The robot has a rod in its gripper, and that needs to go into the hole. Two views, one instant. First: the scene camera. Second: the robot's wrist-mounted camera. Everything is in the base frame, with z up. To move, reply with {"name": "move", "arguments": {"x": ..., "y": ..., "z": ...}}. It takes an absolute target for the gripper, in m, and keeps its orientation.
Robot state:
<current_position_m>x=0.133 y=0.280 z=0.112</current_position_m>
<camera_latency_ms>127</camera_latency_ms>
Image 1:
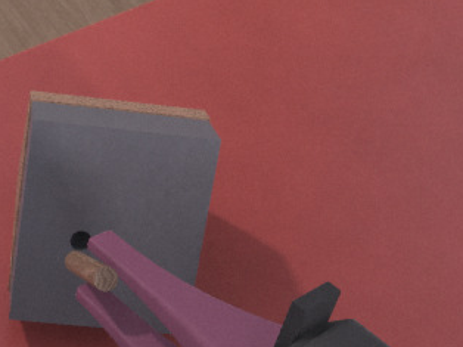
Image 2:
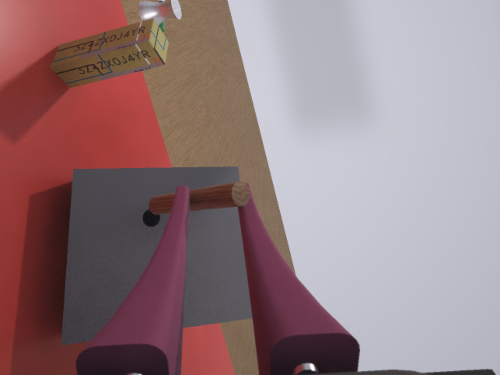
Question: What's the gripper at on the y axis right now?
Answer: 0.280
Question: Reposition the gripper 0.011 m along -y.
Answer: {"name": "move", "arguments": {"x": 0.133, "y": 0.269, "z": 0.112}}
